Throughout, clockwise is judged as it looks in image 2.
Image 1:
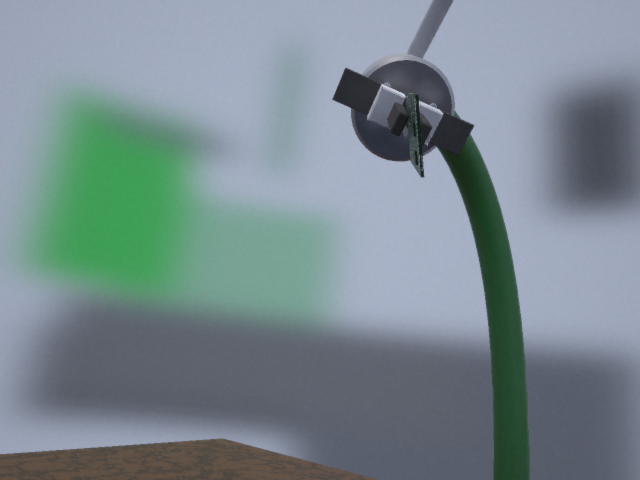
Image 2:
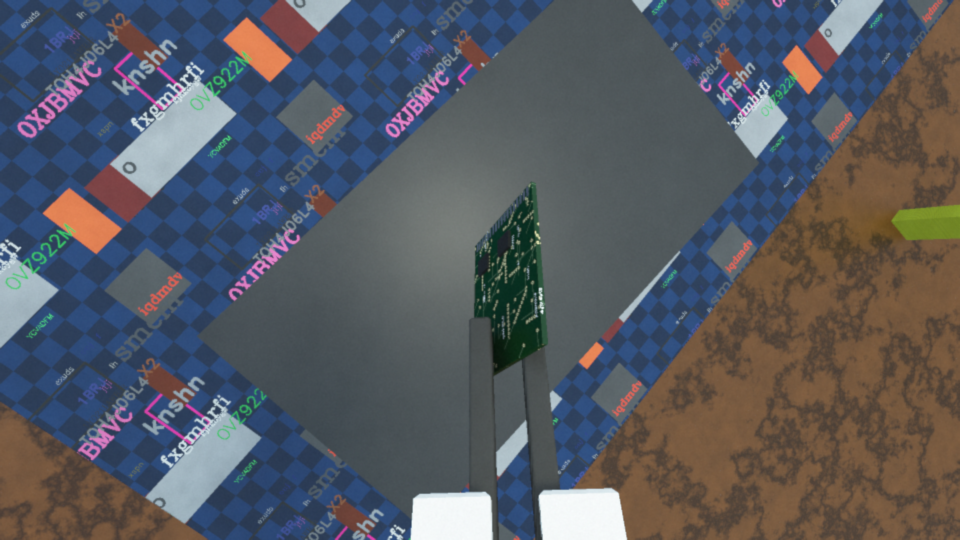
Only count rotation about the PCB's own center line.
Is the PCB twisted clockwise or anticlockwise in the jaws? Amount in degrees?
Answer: clockwise, 30.6°
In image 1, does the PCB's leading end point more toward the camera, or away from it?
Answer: toward
